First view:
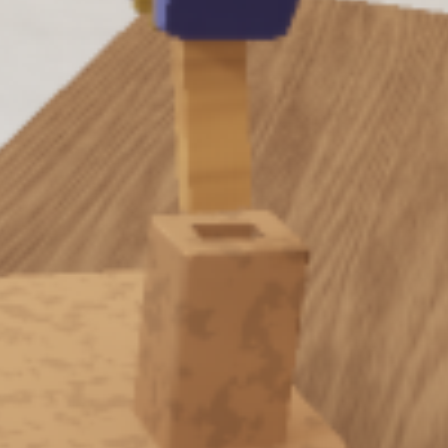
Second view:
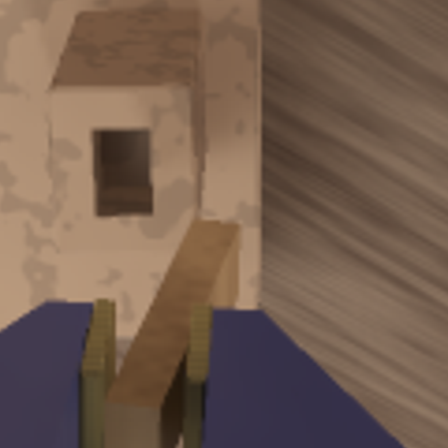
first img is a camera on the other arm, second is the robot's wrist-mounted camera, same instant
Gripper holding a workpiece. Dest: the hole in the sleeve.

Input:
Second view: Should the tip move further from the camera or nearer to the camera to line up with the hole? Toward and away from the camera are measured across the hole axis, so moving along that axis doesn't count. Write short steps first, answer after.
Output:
The second view: tip at (215, 257), hole at (122, 173)
The first view: tip at (215, 207), hole at (229, 230)
Let g be the gap along the axis, d the offset away from the second view's camera, and s the offset to the right in the second view
s ≈ 10.3 mm
In the second view it looks 6.1 mm out along the axis: 0.35 g + 0.93 d - 0.08 s = 6.1
In the first view it looks 2.7 mm out along the axis: 0.94 g - 0.08 d - 0.33 s = 2.7
Solving: g = 6.9 mm, d = 4.8 mm
Final answer: Nearer
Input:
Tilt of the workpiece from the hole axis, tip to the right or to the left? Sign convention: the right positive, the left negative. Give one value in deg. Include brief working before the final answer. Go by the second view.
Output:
Tip at (215, 257)
30 mm back along its center line: (143, 420)
If it were straight, that would be at (205, 396)
The difference has a component of 57.8 px to the left
At about 12.04 px/mm, that's 57.8 / 12.04 = 4.8 mm
Its rear end leans asin(4.8 / 30) = 9° that way, so its tip points to the right
Final answer: +9
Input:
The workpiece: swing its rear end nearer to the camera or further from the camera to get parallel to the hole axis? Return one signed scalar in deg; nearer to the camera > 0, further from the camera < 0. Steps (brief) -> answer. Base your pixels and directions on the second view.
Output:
If it were straight, the workpiece would be seen about 23° from end-on
It's seen about 30° from end-on
Its rear end leans 30 - 23 = 7° further from the camera, so its tip points nearer to the camera
Final answer: +7
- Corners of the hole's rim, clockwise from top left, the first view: (189, 224), (253, 221), (269, 237), (205, 240)
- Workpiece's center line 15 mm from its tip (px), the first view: (210, 87)
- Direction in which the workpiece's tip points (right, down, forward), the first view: [0.04, 0.96, 0.28]
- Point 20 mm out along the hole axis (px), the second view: (106, 248)
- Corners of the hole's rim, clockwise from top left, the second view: (91, 129), (150, 128), (153, 215), (95, 216)
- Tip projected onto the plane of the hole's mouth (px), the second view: (217, 231)
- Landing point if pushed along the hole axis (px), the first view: (210, 259)
